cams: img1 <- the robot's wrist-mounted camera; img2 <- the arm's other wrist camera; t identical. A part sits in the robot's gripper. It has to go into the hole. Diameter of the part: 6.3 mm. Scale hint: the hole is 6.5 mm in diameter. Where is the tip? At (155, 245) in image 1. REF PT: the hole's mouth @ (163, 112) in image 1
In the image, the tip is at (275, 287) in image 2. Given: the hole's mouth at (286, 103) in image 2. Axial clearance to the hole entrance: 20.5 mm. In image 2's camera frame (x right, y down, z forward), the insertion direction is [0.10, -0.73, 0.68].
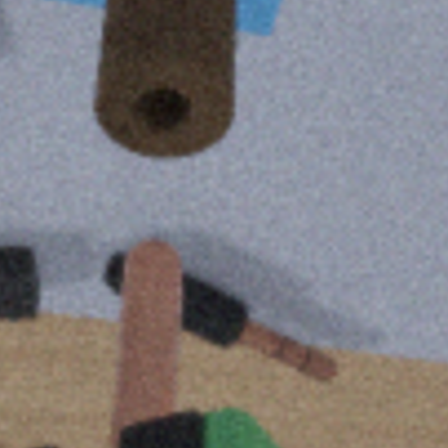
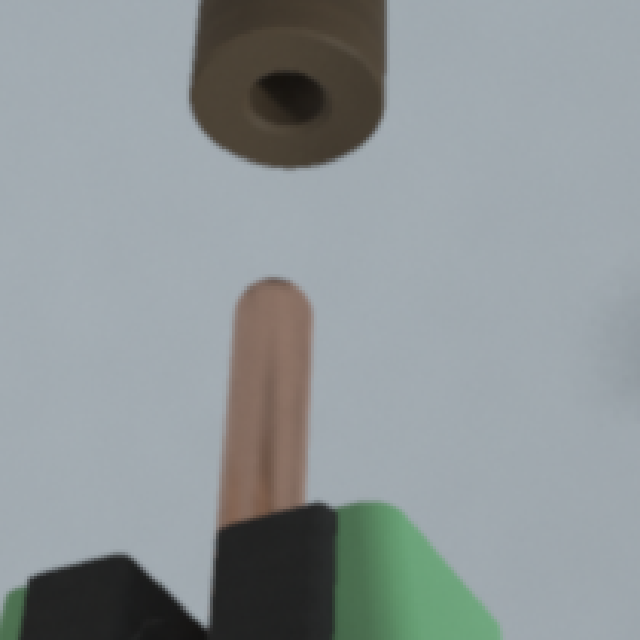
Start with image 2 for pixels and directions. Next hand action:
It's lined up and straight, so slide it straight in.
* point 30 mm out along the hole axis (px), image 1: (150, 315)
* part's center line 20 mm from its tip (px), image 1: (144, 401)
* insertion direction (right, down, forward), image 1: [0.10, -0.73, 0.68]
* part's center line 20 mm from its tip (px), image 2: (261, 503)
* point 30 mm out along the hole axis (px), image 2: (269, 385)
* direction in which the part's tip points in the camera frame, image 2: [0.10, -0.73, 0.68]
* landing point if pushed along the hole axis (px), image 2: (286, 103)
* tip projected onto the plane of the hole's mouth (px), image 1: (163, 112)
